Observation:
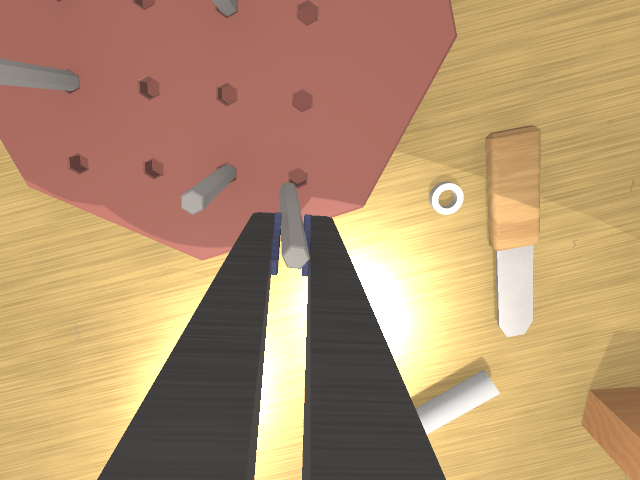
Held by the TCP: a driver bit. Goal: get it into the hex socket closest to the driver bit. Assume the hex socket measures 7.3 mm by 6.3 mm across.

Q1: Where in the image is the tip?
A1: [288, 190]

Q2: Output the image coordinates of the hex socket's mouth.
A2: [298, 178]

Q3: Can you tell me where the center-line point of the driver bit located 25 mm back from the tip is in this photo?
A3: [290, 212]

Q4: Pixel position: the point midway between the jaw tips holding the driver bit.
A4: [292, 220]

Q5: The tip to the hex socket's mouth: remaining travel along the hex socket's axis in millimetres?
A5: Unclear when looking along the axis: about 2 to 18 mm. A look from the side would settle it.

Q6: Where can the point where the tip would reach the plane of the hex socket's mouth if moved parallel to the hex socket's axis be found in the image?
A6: [288, 186]

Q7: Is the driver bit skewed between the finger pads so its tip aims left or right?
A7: Left

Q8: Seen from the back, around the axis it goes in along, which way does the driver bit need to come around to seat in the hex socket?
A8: Clockwise

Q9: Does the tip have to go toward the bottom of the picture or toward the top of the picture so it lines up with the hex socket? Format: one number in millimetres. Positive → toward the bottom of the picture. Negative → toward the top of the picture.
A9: -3

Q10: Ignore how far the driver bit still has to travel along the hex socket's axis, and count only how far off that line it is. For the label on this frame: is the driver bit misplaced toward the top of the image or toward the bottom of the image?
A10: Bottom

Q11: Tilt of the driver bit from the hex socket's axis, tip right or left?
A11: Left

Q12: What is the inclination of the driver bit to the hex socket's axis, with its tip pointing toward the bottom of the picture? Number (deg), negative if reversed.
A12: -5
